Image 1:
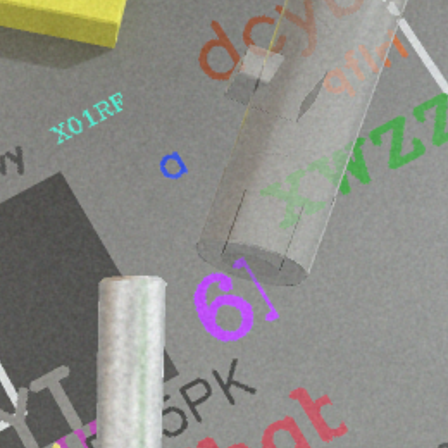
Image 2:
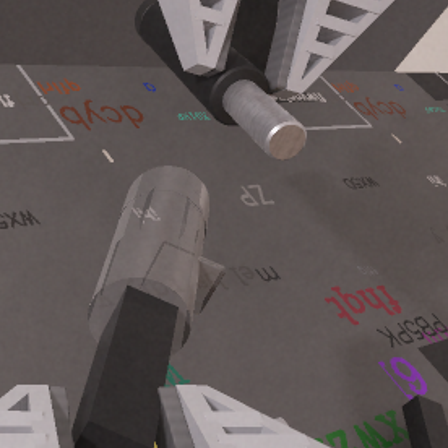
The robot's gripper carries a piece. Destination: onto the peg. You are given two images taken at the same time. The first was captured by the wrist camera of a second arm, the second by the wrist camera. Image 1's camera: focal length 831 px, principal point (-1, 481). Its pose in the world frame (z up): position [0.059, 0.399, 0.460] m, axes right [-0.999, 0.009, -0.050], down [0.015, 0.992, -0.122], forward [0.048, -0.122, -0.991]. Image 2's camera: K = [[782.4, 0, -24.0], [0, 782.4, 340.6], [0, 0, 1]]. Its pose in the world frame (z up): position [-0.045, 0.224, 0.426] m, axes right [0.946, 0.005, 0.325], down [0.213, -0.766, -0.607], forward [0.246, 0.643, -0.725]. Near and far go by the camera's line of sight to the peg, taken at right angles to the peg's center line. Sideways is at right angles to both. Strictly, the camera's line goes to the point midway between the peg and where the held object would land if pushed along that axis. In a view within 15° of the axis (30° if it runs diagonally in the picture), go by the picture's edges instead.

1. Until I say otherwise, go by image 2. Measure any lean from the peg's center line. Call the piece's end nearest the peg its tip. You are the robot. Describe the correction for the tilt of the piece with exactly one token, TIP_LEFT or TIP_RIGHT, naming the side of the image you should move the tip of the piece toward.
TIP_LEFT
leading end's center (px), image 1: (249, 264)
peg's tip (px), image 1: (132, 278)
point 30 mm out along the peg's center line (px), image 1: (137, 32)
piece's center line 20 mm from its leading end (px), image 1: (296, 137)
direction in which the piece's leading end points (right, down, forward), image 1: [-0.33, 0.94, 0.04]
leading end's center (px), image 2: (167, 203)
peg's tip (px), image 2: (287, 142)
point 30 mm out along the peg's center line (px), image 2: (352, 204)
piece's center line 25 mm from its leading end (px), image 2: (153, 260)
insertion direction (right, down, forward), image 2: [-0.06, -0.57, 0.82]
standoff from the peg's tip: 3.7 mm
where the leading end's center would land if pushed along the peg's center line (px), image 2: (162, 196)
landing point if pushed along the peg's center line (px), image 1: (248, 289)
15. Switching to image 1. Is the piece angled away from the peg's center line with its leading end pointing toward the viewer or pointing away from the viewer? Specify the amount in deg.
10° toward
